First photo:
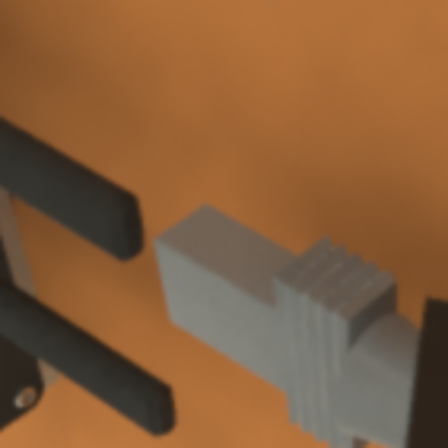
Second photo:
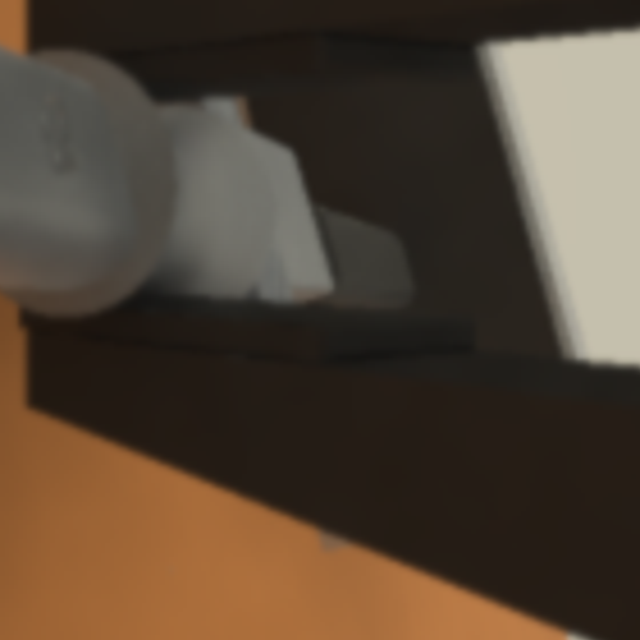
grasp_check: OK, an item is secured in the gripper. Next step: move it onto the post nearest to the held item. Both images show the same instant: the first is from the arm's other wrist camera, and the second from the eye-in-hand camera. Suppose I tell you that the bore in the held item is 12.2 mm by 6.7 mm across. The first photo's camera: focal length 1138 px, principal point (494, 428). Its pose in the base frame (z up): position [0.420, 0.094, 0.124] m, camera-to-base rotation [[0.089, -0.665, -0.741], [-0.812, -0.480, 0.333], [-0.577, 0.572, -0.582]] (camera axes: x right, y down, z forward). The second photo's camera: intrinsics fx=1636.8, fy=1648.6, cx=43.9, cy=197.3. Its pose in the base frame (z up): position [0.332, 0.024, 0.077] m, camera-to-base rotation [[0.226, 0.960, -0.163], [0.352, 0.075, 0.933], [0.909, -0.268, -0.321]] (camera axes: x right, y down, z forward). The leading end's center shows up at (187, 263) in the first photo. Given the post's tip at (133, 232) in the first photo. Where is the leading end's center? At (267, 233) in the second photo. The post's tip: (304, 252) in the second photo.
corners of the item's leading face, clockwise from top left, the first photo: (151, 238), (206, 200), (220, 285), (169, 322)
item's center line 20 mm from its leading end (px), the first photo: (295, 327)
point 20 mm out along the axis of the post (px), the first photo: (239, 295)
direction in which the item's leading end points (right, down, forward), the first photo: [-0.81, -0.48, 0.33]
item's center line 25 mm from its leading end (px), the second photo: (205, 218)
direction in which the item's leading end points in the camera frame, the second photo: [0.35, 0.08, 0.93]
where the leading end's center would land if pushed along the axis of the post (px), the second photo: (284, 238)
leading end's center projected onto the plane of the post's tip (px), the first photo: (145, 237)

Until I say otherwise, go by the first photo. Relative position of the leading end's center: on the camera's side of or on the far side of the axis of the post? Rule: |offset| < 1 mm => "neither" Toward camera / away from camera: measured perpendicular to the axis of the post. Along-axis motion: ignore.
far side

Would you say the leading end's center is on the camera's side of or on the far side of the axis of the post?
far side

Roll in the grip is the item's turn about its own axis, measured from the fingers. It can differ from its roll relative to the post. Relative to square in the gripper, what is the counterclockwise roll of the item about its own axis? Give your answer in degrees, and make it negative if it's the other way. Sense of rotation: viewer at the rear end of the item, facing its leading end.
+17.8

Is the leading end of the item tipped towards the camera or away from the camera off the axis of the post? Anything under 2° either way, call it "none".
none

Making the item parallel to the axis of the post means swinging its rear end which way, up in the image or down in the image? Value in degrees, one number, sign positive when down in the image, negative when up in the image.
0.0
